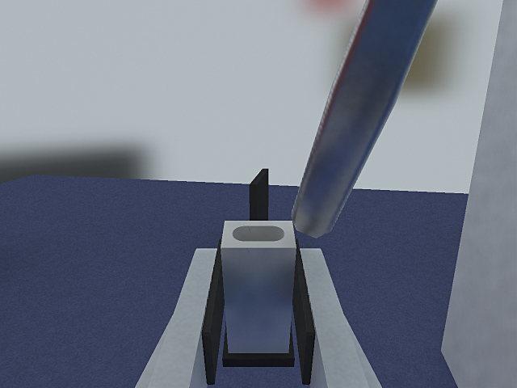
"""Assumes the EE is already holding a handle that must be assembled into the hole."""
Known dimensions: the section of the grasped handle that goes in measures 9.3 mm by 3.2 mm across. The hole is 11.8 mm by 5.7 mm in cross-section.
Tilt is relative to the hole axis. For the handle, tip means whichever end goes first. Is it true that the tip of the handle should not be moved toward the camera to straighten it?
No
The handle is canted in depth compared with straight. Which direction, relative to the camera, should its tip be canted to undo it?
Toward the camera
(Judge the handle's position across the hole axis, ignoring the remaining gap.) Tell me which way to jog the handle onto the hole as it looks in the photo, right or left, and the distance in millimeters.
Left, 11 millimeters
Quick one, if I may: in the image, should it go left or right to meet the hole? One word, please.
left
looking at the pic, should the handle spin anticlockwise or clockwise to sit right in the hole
anticlockwise
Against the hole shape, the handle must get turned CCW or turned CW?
CCW
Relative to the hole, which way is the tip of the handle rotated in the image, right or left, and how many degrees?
Left, 8.2 degrees
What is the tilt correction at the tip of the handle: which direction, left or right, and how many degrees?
Right, 8.2°
